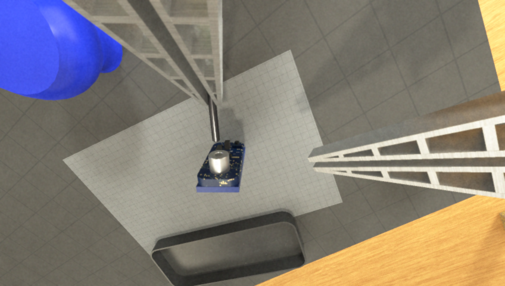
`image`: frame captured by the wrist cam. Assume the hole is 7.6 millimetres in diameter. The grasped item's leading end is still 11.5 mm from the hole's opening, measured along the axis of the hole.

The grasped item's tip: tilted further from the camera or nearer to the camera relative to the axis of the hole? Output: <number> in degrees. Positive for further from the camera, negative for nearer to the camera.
0
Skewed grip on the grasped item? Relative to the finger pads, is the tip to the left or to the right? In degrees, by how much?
Right, 3°
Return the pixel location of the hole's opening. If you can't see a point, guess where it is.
[218, 154]
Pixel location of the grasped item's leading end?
[216, 141]
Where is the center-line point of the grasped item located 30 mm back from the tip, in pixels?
[212, 107]
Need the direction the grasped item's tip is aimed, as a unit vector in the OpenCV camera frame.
[0.03, 0.92, 0.39]
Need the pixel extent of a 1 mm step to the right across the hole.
1.1
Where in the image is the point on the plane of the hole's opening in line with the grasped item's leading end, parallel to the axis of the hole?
[217, 152]
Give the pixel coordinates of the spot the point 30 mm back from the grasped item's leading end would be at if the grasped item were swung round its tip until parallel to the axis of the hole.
[212, 107]
